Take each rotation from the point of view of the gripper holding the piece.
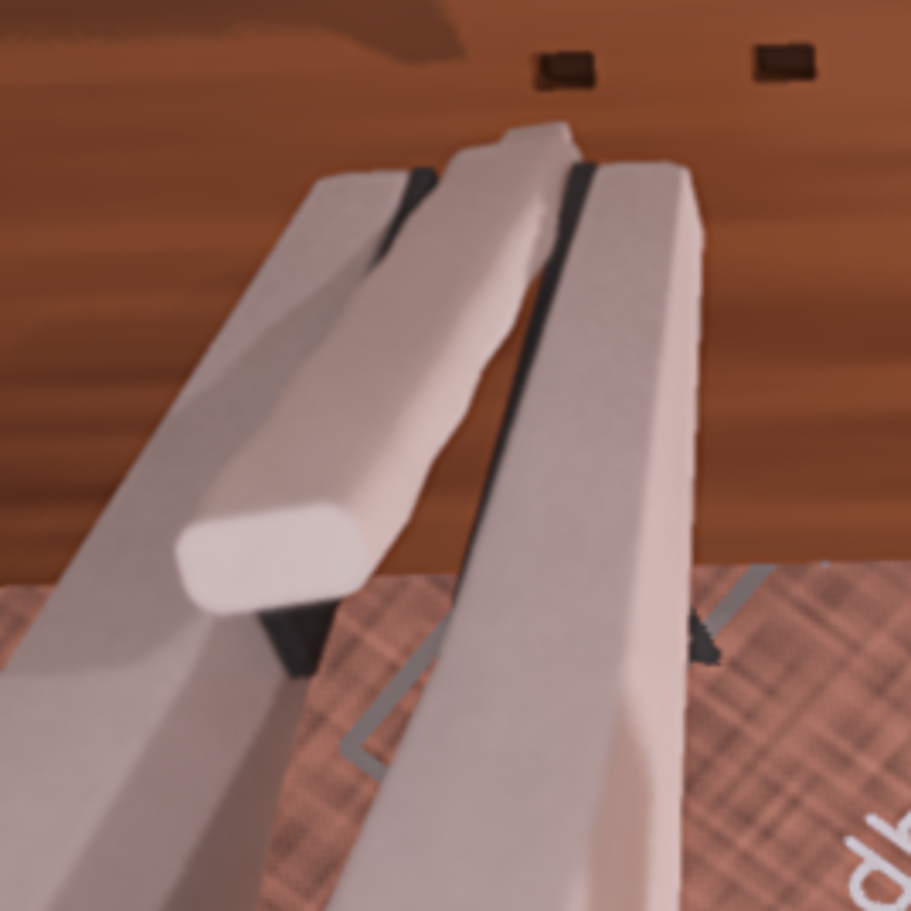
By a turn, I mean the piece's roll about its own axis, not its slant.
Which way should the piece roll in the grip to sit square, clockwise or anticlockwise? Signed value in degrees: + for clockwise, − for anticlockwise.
6.0
